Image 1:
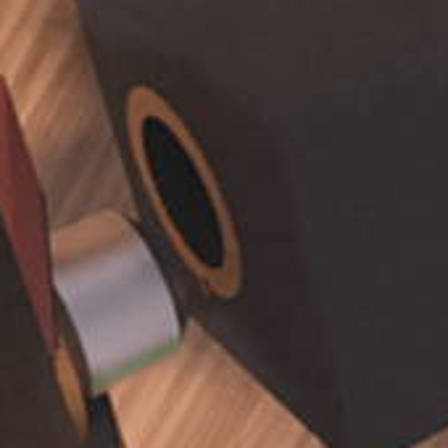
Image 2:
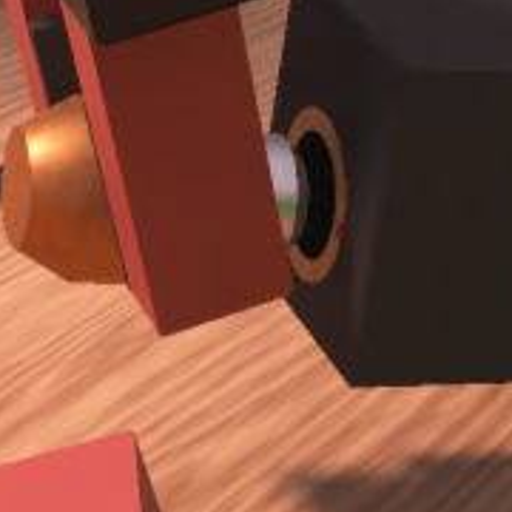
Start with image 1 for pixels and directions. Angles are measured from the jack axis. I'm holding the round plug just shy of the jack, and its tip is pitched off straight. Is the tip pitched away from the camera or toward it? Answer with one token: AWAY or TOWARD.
AWAY

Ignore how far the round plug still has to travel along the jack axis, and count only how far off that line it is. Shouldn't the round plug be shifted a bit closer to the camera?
Yes

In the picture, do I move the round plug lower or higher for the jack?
Move it higher in the picture.
